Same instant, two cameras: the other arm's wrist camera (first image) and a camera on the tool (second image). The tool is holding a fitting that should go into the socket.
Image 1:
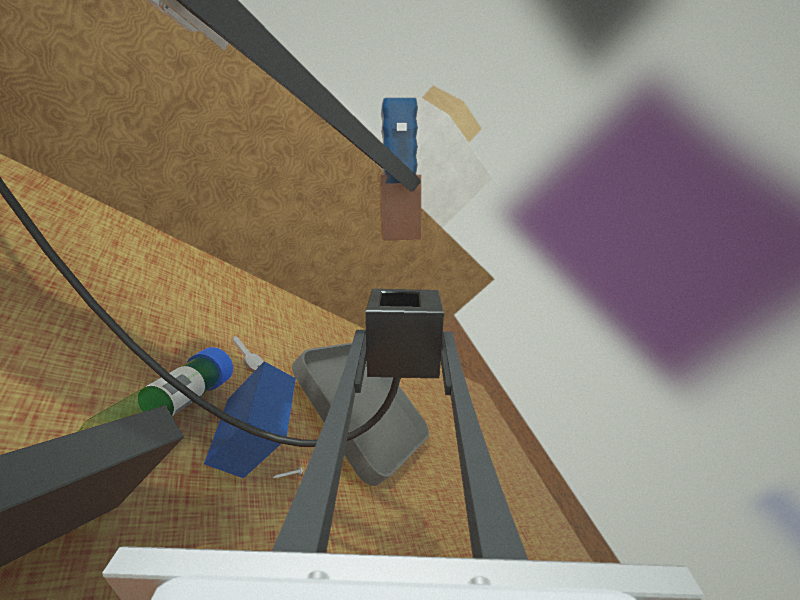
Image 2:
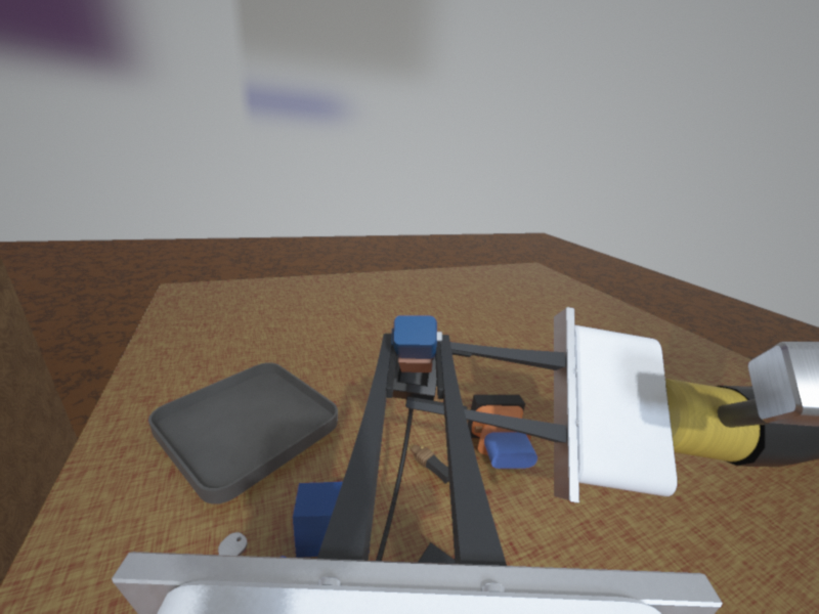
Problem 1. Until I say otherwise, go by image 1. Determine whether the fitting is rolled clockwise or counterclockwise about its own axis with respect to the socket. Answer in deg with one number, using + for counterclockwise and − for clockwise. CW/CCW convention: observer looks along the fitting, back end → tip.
7
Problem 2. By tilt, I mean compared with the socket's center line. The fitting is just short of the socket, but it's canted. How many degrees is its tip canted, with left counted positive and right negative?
-2°
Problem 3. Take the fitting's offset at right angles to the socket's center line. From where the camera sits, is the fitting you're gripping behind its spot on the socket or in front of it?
In front
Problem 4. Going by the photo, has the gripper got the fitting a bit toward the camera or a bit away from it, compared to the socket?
A bit toward the camera, 1.6 mm.
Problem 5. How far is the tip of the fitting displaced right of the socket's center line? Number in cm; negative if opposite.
-0.03
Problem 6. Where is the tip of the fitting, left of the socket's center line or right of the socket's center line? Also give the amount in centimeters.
left, 0.03 cm
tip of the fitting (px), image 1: (400, 236)
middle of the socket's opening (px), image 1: (400, 298)
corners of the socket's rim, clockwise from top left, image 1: (382, 291), (418, 292), (419, 306), (379, 305)
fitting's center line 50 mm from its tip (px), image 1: (398, 106)
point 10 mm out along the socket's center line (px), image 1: (400, 278)
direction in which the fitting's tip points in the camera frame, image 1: [0.01, 0.93, 0.36]
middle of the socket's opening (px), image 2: (414, 368)
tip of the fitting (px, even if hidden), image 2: (416, 358)
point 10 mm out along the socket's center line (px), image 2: (414, 365)
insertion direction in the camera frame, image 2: [0.01, 0.37, 0.93]
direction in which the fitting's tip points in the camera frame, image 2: [0.04, 0.35, 0.94]
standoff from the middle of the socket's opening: 2.95 cm
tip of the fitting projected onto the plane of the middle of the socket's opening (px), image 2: (416, 369)
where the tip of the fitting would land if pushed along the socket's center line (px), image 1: (399, 299)
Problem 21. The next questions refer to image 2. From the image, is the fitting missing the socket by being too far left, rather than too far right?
No
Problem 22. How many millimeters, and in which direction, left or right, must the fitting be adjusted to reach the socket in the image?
1.5 mm, left
